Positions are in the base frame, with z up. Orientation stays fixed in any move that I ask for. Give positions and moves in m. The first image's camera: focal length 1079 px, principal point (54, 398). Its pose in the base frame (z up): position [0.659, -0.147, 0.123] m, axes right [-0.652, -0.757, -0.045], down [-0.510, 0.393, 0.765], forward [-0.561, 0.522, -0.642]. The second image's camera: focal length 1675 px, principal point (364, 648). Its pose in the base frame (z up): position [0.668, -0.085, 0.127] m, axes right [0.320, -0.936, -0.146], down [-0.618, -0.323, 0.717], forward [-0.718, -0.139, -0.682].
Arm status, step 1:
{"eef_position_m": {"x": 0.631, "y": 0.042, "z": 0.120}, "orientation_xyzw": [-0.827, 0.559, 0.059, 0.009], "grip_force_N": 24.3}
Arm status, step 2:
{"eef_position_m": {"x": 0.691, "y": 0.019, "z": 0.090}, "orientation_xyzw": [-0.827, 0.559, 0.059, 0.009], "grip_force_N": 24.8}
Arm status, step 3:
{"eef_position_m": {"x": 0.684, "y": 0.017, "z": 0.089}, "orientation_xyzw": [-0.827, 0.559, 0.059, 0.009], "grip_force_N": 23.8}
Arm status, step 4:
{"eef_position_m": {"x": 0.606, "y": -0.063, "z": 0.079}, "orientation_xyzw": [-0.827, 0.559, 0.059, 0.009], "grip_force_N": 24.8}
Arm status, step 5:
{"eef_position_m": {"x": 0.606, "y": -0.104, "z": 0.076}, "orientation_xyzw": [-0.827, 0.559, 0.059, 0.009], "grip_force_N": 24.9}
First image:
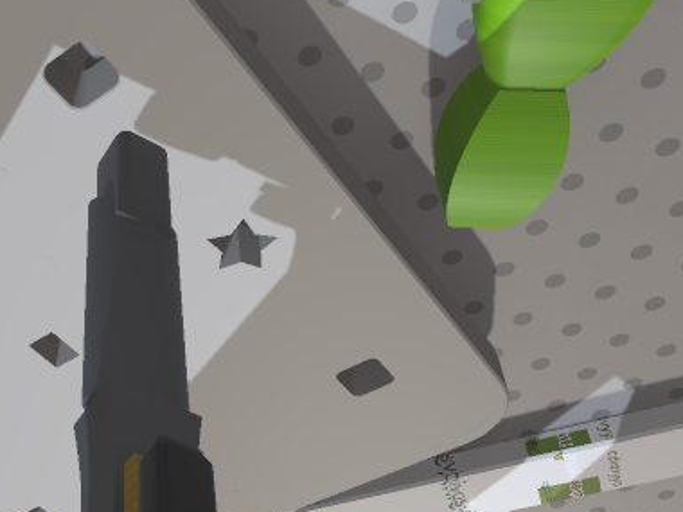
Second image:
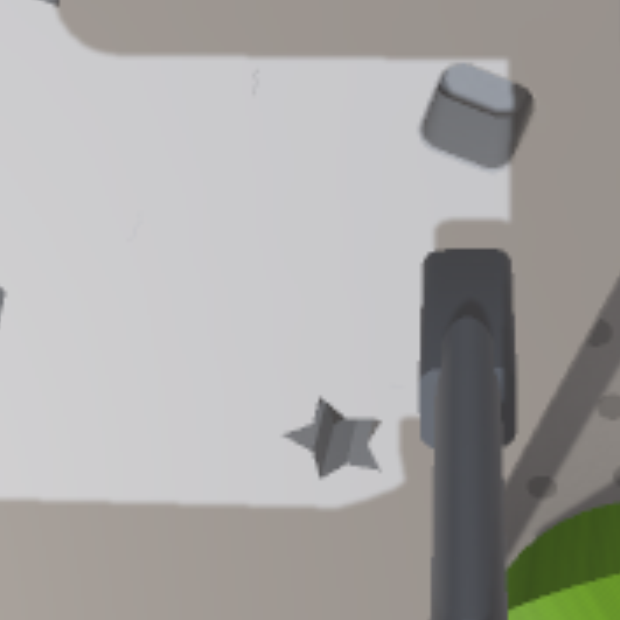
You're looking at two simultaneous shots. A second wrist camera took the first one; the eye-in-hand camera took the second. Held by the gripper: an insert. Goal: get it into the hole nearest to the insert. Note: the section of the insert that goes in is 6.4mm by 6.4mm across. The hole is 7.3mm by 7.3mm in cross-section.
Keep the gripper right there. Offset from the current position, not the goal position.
{"x": 0.000, "y": 0.000, "z": 0.000}
